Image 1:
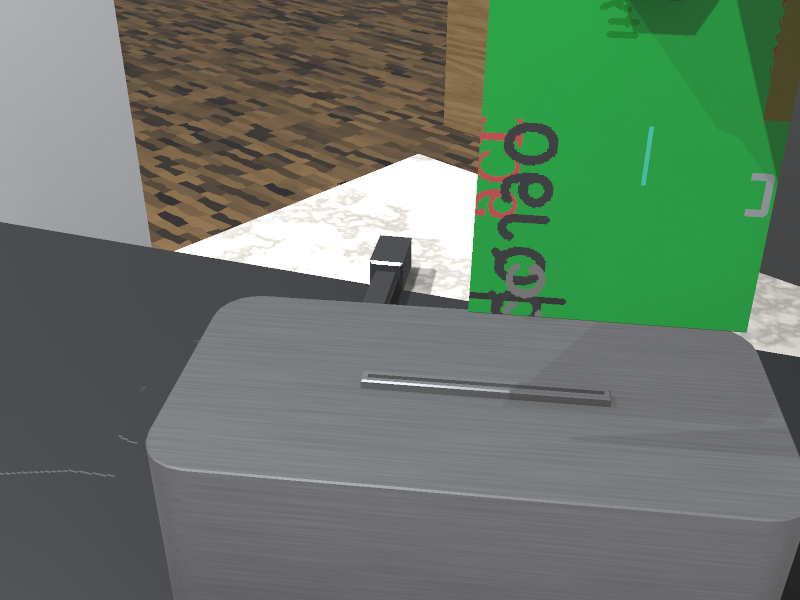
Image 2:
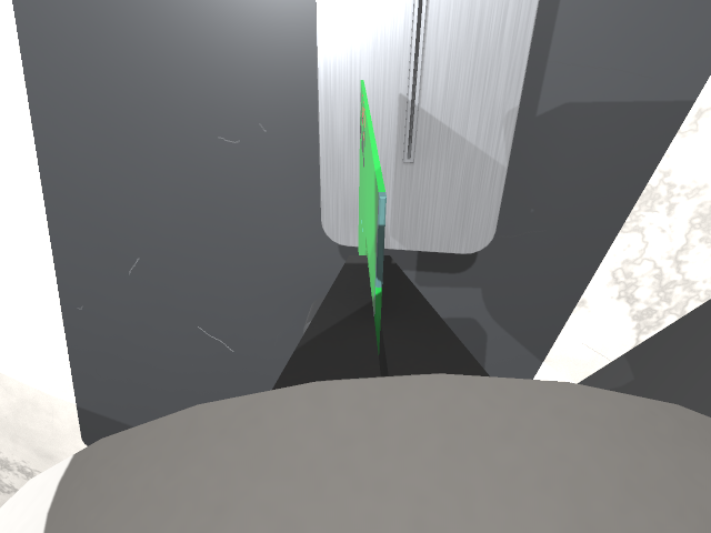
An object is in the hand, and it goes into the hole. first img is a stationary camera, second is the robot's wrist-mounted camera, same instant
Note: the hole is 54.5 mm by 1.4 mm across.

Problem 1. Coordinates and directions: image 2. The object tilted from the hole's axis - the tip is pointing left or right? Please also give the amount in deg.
7.5° left

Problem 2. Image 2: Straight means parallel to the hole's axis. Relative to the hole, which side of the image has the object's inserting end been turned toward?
Left

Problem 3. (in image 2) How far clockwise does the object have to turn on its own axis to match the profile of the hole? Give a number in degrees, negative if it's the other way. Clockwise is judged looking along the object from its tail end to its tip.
0.2

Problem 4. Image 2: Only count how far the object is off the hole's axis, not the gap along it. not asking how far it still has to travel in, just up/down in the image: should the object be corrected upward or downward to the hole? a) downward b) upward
b

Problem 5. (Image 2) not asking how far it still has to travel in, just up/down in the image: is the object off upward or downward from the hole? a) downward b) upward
a
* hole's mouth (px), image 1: x=484, y=384
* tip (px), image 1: x=605, y=321
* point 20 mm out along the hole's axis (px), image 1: x=489, y=310
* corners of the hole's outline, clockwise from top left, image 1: x=372, y=374, x=600, y=390, x=600, y=394, x=371, y=377
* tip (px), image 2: x=360, y=170
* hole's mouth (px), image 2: x=414, y=81
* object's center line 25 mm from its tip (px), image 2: x=363, y=202
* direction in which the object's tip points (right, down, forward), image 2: [0.00, -0.50, 0.86]
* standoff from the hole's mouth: 28 mm
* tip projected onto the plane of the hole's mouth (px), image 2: x=368, y=145
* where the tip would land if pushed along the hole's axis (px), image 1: x=588, y=433
